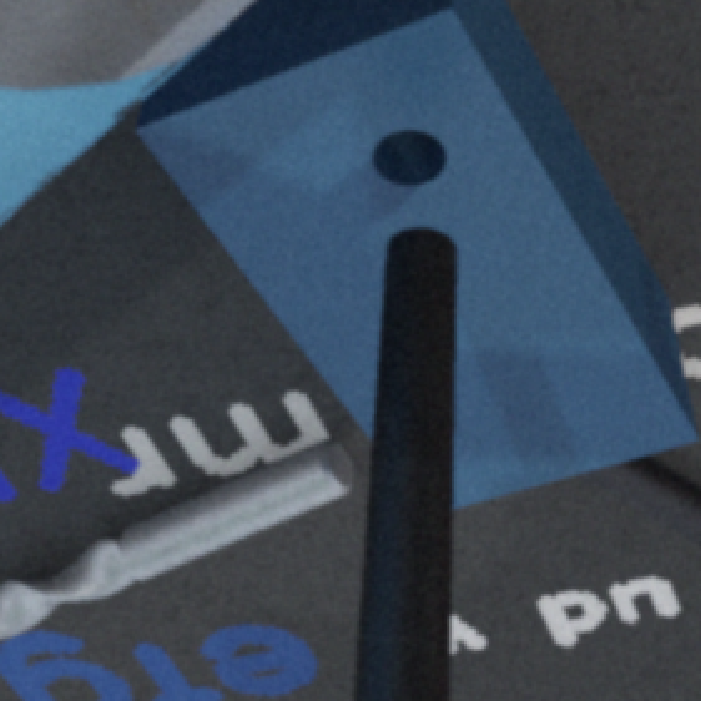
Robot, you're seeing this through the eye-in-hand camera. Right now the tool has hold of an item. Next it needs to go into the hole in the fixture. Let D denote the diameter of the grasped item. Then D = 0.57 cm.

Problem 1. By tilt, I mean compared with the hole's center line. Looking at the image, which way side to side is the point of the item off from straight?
Right
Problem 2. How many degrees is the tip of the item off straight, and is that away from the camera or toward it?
3°, toward the camera
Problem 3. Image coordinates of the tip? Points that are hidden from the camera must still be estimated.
(421, 248)
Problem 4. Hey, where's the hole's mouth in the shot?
(409, 158)
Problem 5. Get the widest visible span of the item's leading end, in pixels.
72
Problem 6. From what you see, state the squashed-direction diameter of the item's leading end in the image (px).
48
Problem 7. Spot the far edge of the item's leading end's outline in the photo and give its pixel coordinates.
(422, 272)
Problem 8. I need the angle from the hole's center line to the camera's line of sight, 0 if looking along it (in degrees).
42
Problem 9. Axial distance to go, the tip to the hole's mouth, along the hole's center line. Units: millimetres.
10.3 mm
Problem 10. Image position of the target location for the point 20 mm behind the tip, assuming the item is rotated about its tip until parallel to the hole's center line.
(425, 472)
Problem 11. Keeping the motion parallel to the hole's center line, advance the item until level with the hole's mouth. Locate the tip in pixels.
(420, 158)
